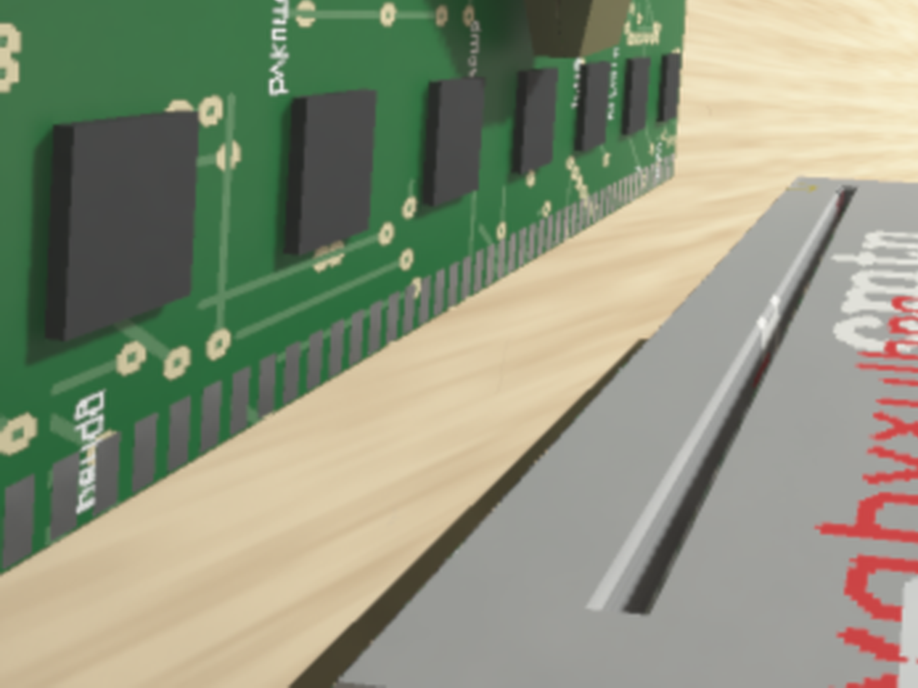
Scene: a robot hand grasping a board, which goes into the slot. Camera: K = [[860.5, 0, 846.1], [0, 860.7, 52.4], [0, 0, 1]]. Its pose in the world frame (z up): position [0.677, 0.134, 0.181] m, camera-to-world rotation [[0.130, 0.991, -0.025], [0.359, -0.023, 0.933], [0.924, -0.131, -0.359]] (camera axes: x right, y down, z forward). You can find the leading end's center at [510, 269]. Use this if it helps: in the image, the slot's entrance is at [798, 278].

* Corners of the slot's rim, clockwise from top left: [841, 188], [853, 189], [658, 574], [618, 570]
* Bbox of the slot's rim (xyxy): [618, 188, 853, 574]
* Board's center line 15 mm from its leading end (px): [521, 115]
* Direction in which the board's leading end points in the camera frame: [-0.08, 1.00, 0.04]
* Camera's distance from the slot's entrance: 9.1 cm
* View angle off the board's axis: 73°
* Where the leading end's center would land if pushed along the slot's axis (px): [510, 283]
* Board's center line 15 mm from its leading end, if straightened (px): [513, 114]
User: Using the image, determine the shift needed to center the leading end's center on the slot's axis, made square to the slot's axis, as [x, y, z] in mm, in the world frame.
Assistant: [4.2, 14.6, 23.5]
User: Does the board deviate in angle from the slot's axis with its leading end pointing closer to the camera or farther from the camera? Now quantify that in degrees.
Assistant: 1° farther
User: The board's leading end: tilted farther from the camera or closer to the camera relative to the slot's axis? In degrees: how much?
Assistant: 1° farther
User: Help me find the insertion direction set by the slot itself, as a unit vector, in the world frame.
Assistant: [0.98, 0.00, -0.18]
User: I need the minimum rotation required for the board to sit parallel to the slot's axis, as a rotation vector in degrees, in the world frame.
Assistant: [0, -3, 1]
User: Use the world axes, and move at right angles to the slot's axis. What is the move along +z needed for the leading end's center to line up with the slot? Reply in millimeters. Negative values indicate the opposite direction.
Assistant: 23.5
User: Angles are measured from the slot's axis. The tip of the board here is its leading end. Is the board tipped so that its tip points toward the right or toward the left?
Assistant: Its tip points toward the left.
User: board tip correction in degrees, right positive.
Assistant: 3
